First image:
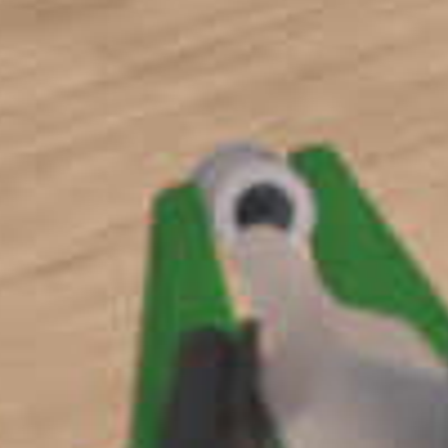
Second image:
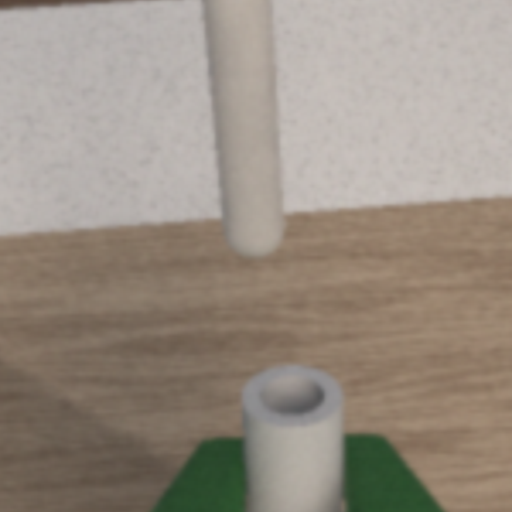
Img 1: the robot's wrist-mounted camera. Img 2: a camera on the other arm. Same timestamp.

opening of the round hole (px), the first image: (264, 213)
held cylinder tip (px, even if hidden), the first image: (258, 250)
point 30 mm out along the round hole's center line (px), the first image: (297, 240)
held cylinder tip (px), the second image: (255, 252)
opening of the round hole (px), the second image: (292, 395)
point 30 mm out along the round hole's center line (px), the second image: (287, 208)
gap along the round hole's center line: 24 mm
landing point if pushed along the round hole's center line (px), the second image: (261, 399)
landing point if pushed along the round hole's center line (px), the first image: (236, 227)
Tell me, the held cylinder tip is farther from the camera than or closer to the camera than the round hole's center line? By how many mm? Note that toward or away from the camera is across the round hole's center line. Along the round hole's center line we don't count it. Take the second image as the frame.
closer, 1 mm
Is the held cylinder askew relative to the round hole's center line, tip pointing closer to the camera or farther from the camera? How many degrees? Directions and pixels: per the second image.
farther, 4.4°
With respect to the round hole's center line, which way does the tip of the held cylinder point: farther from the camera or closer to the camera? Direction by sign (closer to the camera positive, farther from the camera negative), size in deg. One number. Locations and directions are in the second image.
-4.4
